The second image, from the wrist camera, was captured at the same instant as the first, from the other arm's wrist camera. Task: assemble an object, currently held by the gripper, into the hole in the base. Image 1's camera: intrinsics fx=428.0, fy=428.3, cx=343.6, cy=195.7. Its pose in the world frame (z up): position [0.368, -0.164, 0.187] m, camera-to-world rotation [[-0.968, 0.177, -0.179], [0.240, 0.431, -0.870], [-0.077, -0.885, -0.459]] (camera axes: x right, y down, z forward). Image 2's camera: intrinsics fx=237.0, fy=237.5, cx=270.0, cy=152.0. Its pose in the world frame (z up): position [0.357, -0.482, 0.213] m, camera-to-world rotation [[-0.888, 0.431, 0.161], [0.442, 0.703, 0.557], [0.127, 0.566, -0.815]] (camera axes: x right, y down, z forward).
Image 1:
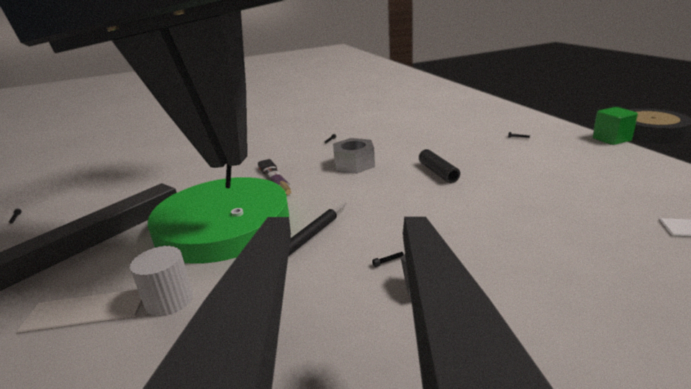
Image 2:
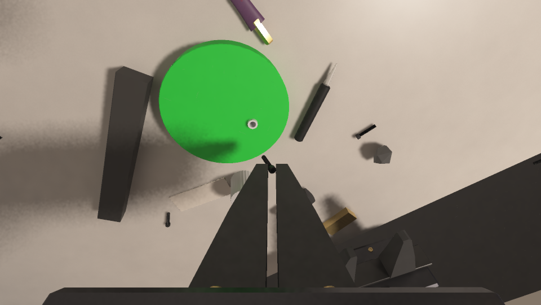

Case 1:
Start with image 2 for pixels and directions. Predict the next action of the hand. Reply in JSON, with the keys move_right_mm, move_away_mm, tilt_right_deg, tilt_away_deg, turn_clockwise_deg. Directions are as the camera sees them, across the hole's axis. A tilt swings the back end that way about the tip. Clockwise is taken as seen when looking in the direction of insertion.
{"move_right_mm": -3.8, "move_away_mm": -13.2, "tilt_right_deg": -13, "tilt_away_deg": 5, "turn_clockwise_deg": 0}

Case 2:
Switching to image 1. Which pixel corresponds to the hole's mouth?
[236, 210]

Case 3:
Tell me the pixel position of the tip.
[227, 187]

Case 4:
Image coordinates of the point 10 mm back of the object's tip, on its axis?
[228, 171]

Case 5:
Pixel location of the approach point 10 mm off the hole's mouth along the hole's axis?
[233, 196]

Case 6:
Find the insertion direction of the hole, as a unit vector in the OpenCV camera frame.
[0.08, 0.88, 0.46]

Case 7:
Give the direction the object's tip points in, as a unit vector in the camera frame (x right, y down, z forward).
[-0.16, 0.90, 0.41]

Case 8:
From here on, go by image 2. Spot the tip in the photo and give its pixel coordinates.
[263, 157]

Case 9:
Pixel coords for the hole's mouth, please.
[252, 124]

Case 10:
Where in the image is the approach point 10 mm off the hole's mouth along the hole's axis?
[253, 131]

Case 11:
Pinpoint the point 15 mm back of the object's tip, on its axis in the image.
[271, 168]

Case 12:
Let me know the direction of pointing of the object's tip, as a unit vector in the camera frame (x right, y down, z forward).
[-0.34, -0.45, 0.82]

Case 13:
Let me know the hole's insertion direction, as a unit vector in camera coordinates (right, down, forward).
[-0.13, -0.57, 0.81]

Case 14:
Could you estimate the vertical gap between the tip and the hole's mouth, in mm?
23 mm

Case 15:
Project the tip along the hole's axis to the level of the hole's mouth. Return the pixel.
[260, 139]

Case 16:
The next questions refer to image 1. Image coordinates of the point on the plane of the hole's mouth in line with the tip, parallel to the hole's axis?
[235, 221]

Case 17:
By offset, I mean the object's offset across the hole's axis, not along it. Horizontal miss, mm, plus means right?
-2 mm

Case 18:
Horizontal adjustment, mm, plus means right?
2 mm
